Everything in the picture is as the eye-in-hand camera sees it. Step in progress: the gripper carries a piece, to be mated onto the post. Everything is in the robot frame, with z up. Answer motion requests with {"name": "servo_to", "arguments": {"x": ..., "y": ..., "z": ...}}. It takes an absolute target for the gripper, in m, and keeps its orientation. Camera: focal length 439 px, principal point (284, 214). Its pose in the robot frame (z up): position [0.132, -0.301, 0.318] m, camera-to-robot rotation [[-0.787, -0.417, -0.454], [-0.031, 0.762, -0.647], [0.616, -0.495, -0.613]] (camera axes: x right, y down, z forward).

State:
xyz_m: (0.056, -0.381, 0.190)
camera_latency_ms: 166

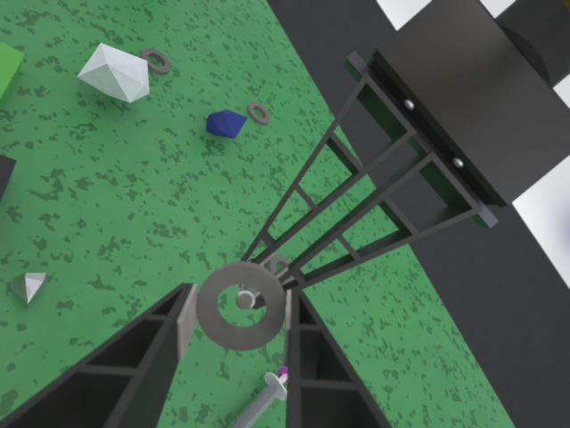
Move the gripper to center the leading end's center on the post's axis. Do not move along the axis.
{"name": "servo_to", "arguments": {"x": 0.055, "y": -0.380, "z": 0.189}}
